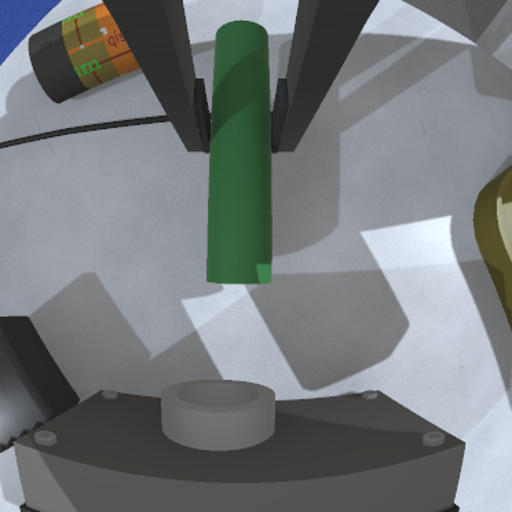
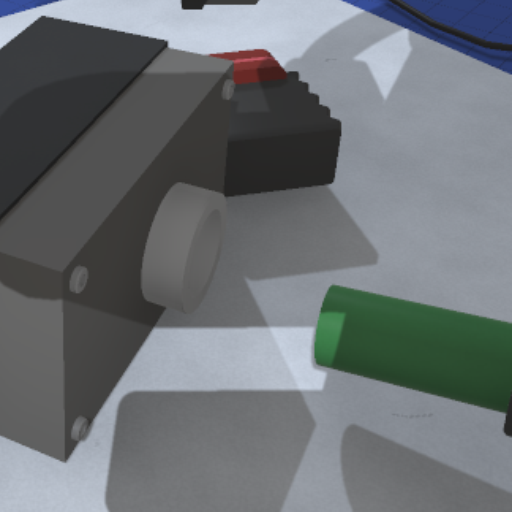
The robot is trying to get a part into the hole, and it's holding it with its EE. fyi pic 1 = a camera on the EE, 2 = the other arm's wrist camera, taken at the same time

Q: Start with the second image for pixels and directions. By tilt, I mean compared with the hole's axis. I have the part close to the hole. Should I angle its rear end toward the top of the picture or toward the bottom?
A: Bottom

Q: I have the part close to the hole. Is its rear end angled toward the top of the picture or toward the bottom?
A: Top

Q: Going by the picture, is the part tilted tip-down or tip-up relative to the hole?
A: tip-down

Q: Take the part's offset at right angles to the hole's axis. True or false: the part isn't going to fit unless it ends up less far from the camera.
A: False

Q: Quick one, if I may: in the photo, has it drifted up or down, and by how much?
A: Down, 7.6 mm

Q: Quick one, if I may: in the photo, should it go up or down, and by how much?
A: Up, 7.6 mm

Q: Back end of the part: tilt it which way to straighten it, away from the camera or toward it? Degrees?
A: Away from the camera, 4°

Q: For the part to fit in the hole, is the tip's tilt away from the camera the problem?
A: Yes
